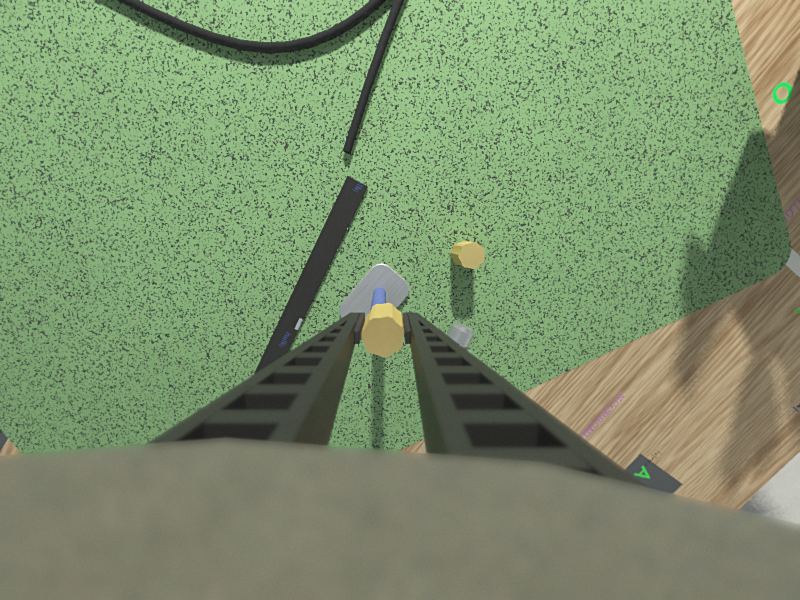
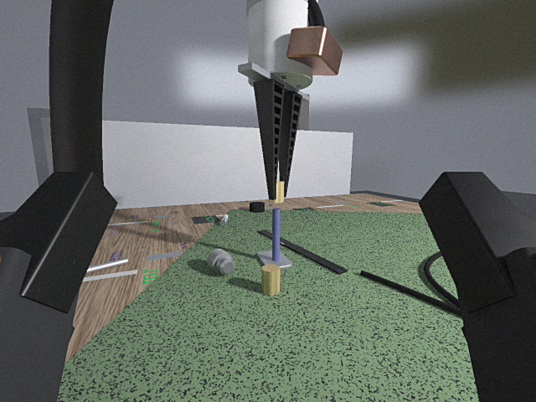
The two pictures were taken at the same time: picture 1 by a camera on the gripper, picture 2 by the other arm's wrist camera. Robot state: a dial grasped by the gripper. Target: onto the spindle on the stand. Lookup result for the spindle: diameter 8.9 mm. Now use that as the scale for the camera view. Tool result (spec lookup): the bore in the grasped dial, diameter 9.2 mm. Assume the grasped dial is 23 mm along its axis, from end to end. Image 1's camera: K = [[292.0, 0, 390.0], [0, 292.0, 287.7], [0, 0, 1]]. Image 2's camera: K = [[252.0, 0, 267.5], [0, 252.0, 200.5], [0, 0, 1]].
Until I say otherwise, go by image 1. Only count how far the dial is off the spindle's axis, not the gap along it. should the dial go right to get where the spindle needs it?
no

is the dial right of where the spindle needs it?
yes

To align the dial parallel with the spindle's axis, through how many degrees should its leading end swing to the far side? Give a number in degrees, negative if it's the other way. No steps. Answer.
0

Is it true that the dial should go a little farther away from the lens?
Yes

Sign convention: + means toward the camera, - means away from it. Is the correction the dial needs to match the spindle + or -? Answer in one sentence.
The correction is -.
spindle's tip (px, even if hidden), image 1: [378, 317]
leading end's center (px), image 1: [384, 319]
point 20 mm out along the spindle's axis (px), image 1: [377, 330]
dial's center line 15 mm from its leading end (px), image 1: [383, 330]
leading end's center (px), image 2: [276, 202]
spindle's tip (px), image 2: [276, 208]
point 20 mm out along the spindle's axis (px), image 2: [276, 191]
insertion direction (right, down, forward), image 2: [0.00, 0.98, 0.17]
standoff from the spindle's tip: 8.4 mm
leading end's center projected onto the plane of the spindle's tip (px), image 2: [275, 209]
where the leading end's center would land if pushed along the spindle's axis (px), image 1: [384, 315]

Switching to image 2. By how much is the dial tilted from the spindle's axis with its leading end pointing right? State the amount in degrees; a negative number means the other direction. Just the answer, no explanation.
0
